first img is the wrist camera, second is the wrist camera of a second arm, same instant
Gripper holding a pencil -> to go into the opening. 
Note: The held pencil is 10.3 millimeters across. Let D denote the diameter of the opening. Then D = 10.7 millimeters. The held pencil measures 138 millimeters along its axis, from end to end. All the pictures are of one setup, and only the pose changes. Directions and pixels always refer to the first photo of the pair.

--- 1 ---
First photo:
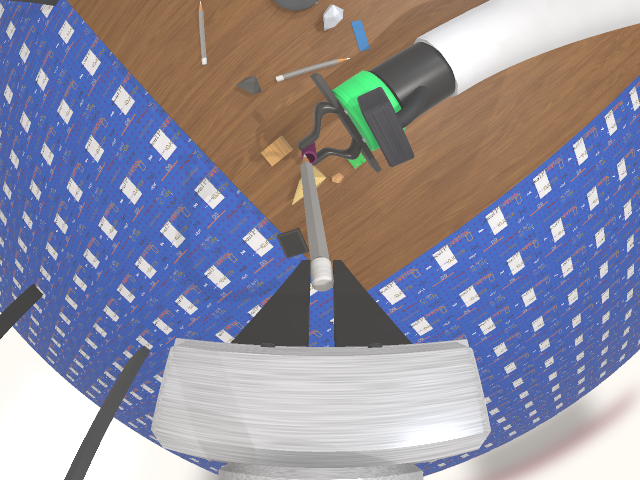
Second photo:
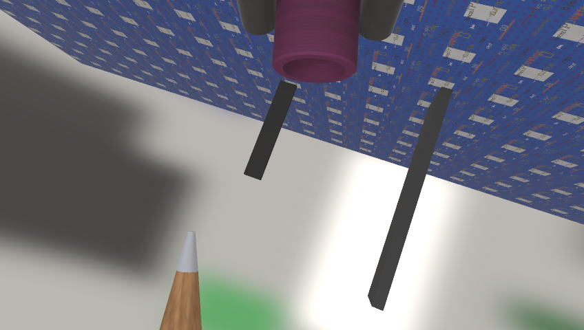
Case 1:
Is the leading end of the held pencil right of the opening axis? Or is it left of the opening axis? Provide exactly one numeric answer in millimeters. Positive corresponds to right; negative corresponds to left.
-3.8

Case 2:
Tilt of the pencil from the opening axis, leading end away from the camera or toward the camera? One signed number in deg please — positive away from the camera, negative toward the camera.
1.6

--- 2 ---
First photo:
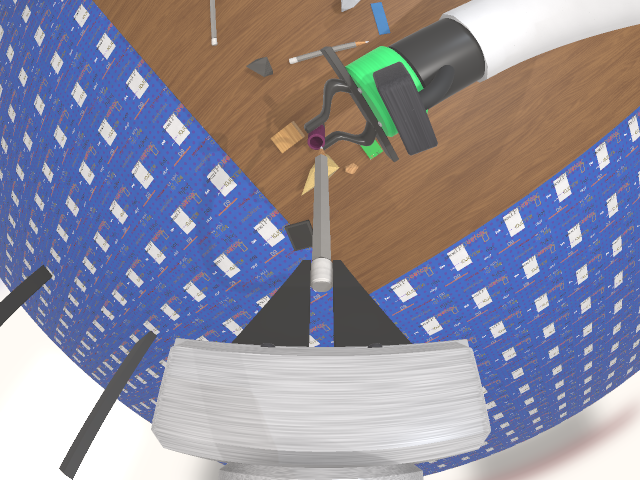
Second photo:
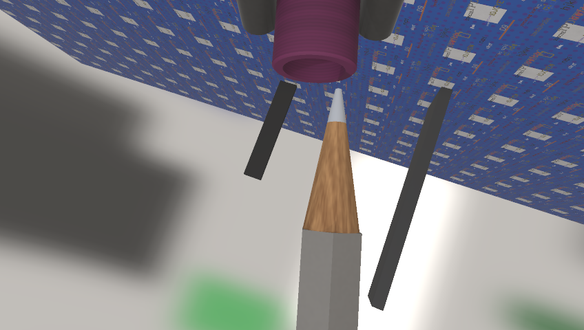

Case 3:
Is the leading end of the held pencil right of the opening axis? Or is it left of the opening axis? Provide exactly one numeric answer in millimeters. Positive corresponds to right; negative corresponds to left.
4.2

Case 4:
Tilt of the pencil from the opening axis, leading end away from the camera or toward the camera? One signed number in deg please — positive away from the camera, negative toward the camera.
0.0

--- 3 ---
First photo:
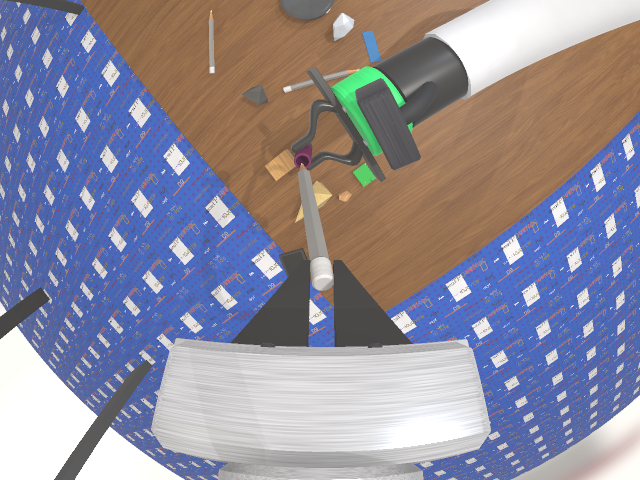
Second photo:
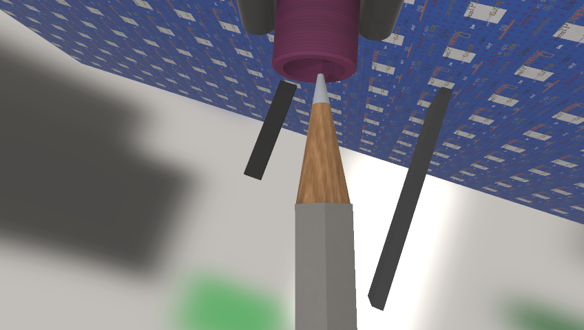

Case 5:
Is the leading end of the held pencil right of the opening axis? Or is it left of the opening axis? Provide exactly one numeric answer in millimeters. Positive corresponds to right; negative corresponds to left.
-0.2
